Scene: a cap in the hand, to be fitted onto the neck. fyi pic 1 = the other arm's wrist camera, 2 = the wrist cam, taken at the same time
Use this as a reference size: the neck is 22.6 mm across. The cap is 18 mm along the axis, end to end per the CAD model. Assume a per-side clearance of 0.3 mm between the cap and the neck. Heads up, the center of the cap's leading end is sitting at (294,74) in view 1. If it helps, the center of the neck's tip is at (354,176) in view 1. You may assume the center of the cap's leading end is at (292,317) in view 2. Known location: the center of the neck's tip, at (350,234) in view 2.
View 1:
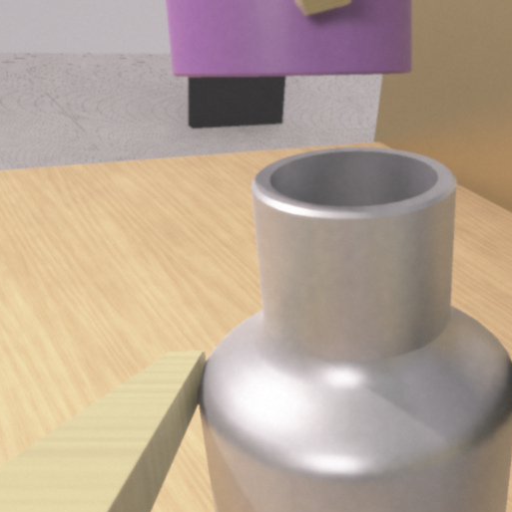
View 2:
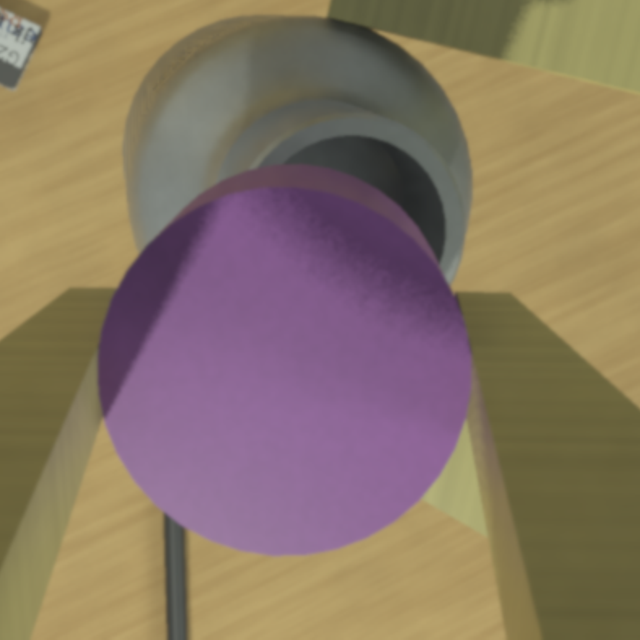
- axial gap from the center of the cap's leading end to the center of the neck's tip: 10 mm
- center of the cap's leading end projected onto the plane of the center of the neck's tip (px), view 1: (299,160)
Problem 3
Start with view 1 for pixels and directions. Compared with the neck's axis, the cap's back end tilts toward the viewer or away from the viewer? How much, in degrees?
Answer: away, 11°
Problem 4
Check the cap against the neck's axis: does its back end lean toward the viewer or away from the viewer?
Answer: away
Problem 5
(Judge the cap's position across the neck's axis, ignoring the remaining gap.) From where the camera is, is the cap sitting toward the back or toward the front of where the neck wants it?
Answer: back
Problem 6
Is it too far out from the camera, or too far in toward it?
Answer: Too far out from the camera, 6 mm.
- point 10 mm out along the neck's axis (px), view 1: (352,84)
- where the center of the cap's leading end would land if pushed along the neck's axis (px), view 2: (276,290)
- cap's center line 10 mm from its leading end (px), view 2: (287,346)
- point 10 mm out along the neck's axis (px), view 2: (373,255)
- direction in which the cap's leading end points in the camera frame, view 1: [0.01, 0.95, 0.30]
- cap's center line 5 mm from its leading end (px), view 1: (292,26)
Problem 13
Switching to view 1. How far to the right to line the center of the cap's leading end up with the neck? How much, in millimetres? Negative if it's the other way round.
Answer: 6
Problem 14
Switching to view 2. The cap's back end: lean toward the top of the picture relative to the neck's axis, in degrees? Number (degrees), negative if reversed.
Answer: 2
